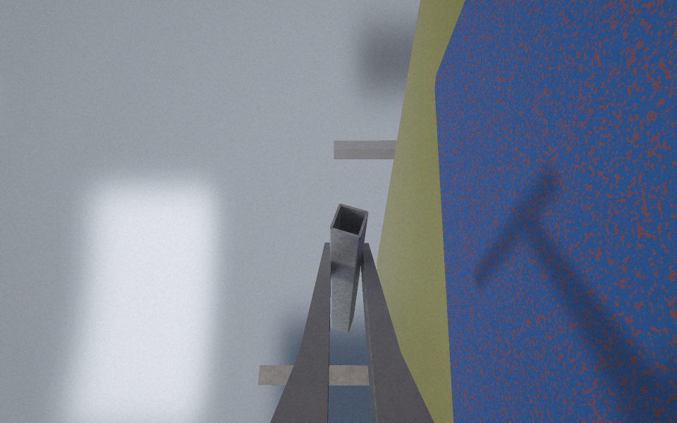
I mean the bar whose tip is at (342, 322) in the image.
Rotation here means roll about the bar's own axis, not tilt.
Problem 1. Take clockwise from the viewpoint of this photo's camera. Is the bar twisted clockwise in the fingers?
yes
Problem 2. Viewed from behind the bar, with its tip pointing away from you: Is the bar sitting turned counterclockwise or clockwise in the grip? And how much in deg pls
clockwise, 18 degrees
